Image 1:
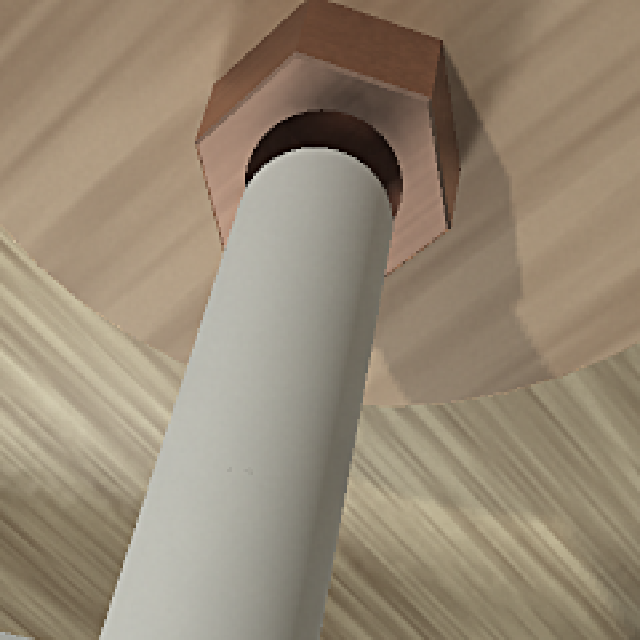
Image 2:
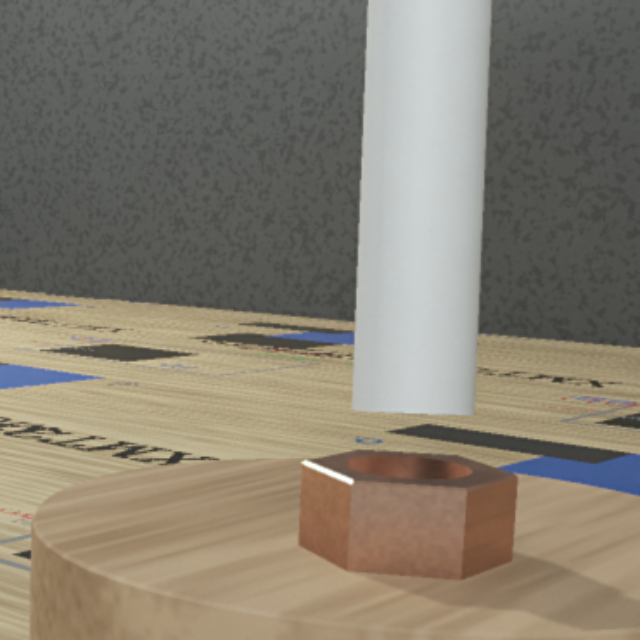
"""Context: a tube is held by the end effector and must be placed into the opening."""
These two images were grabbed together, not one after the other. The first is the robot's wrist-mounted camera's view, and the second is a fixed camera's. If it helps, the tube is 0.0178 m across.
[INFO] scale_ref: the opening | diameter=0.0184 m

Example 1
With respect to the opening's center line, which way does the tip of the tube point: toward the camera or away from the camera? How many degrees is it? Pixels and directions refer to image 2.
Toward, 7°
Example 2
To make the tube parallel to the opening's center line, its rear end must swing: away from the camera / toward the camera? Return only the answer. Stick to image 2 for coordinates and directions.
Toward
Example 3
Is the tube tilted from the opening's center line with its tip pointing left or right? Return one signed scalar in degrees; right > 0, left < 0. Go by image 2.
1
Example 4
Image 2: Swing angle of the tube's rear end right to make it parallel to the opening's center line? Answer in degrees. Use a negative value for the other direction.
1
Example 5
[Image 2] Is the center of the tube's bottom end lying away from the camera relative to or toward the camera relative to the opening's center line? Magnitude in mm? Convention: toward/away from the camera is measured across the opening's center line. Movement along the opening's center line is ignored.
0 mm
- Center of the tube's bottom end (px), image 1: (314, 227)
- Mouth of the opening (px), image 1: (323, 187)
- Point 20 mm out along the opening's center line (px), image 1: (298, 286)
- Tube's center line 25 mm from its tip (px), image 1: (287, 332)
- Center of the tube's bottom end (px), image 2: (412, 412)
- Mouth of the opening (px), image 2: (408, 467)
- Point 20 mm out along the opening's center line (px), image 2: (416, 334)
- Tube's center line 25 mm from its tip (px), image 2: (419, 243)
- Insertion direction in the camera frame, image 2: [-0.02, 0.99, 0.15]
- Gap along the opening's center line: 8 mm
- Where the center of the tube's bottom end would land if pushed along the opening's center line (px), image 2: (409, 467)
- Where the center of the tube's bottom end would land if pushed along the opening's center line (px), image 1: (323, 187)
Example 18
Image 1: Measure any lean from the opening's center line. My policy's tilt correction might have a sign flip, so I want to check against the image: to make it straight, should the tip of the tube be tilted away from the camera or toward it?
The tip should be tilted toward the camera.
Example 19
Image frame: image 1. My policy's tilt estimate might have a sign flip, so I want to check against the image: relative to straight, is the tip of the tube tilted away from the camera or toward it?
The tip is tilted away from the camera.
